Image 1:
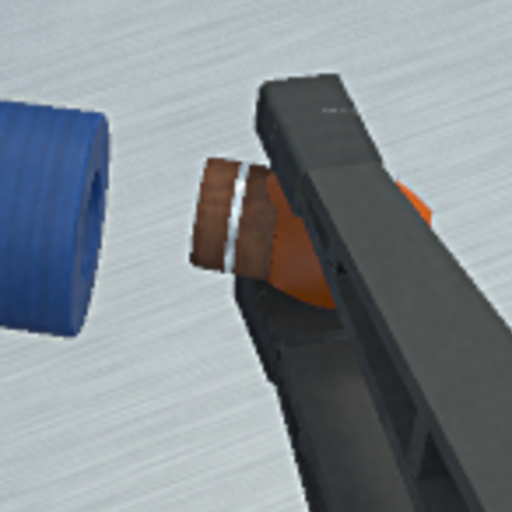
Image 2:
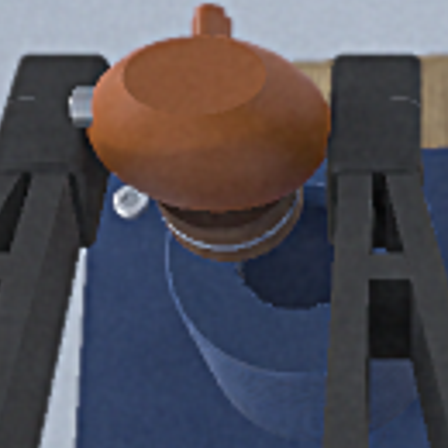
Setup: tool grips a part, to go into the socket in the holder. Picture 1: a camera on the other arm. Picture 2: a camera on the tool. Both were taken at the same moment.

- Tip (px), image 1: (199, 211)
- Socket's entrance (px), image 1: (91, 225)
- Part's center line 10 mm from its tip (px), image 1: (284, 226)
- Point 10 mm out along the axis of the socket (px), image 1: (173, 237)
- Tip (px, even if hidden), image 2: (233, 196)
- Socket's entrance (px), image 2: (299, 244)
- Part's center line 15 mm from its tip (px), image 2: (212, 132)
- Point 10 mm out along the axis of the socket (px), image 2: (288, 206)
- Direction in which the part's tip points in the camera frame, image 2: [0.01, 0.40, 0.92]
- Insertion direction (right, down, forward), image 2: [0.04, 0.42, 0.91]
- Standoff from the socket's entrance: 12.9 mm
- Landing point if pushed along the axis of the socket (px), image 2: (251, 245)
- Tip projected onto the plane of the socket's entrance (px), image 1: (91, 196)
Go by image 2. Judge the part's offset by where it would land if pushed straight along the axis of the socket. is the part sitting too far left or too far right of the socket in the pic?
too far left
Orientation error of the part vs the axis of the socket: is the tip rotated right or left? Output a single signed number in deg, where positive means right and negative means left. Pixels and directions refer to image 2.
-1
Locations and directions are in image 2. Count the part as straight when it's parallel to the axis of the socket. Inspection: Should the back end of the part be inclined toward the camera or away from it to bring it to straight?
The back end should be inclined 2° away from the camera.
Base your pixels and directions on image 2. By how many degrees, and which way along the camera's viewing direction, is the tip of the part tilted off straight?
2° away from the camera
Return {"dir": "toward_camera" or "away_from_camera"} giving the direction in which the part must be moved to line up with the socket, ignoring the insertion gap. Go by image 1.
{"dir": "away_from_camera"}
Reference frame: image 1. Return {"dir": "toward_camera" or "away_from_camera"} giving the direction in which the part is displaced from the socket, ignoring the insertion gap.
{"dir": "toward_camera"}
